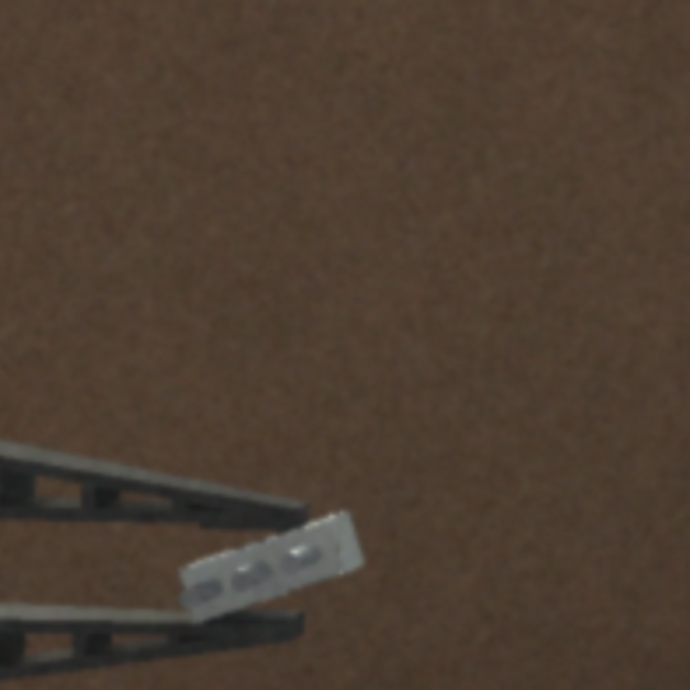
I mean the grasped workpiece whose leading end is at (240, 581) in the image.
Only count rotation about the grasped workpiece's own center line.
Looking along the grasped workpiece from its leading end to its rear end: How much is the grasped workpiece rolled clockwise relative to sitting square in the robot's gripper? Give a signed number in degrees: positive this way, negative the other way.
-20.1
